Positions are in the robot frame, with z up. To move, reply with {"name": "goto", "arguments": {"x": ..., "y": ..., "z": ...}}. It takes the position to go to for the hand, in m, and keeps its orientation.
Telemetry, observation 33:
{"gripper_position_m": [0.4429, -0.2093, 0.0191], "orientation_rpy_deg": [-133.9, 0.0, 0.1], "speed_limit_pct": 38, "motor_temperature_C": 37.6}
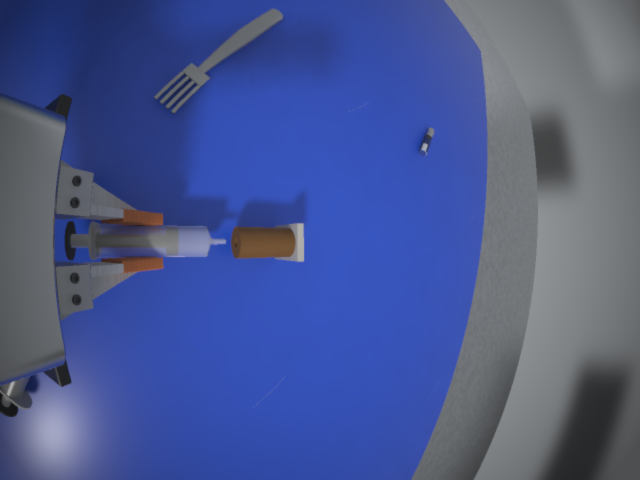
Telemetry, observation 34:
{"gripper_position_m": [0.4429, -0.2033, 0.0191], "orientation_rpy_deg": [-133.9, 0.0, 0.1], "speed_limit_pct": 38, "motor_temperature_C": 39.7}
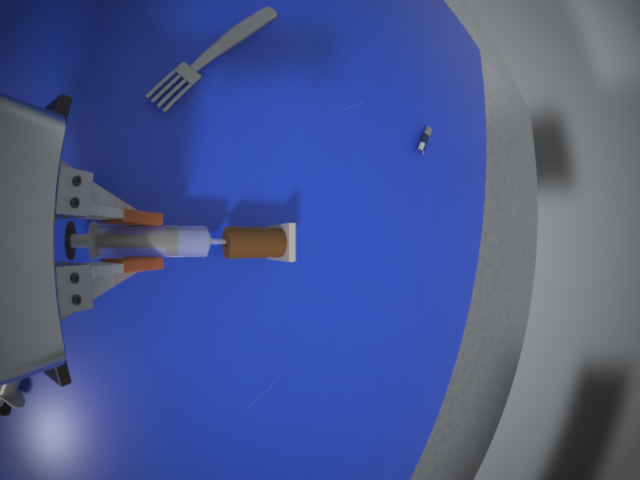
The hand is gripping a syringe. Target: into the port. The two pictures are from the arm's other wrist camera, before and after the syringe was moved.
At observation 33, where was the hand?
[0.4429, -0.2093, 0.0191]
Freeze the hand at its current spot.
{"name": "goto", "arguments": {"x": 0.4429, "y": -0.2033, "z": 0.0191}}
